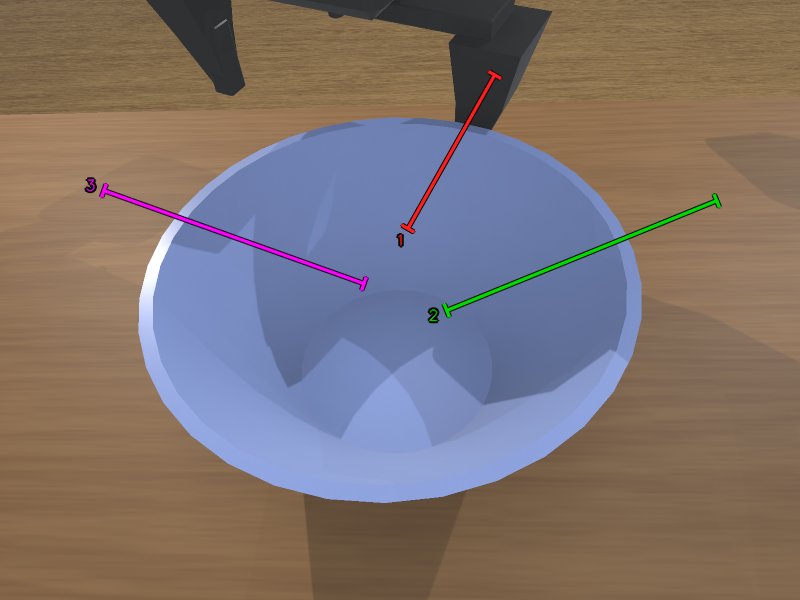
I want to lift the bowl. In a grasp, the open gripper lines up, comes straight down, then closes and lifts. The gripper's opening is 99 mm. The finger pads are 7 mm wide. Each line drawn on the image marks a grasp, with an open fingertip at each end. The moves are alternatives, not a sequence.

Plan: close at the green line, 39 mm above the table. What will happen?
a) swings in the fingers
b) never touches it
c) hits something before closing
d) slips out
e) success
a

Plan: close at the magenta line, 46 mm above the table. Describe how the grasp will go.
It swings in the fingers, since they grip too far from its center of mass.
